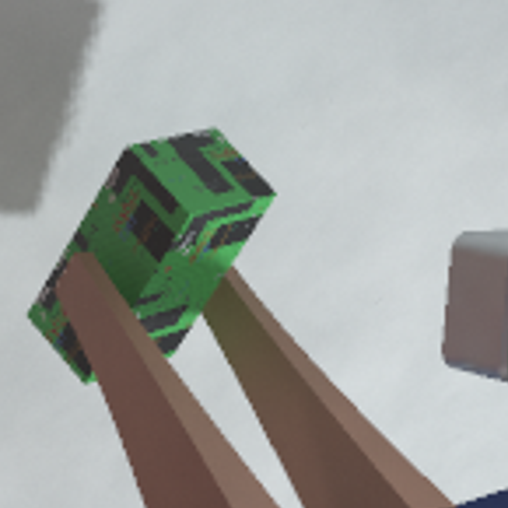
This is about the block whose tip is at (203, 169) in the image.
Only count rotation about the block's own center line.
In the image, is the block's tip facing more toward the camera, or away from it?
toward
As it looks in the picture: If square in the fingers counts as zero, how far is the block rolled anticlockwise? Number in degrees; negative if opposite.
+12.9
